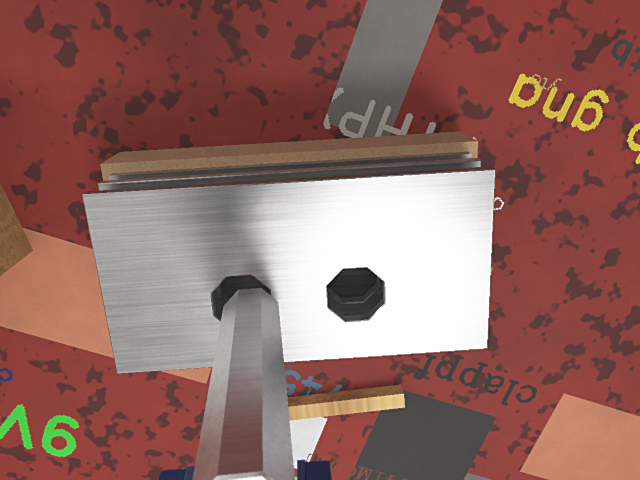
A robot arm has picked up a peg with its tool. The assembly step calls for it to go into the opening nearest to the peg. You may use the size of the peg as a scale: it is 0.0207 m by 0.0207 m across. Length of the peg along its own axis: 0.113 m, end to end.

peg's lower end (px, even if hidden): (251, 313)
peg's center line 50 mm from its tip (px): (249, 373)
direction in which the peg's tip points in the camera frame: [-0.10, -0.23, 0.97]
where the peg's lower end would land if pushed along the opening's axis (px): (252, 312)
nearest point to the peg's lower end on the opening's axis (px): (241, 304)
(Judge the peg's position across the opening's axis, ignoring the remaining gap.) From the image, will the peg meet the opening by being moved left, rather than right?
Yes
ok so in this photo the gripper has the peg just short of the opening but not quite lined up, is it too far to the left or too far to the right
too far to the right
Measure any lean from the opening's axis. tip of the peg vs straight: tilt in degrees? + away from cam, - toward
+6°
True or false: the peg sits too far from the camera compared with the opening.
True
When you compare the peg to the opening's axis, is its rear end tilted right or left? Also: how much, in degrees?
right, 2°
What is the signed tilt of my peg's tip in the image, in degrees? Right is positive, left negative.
-2°
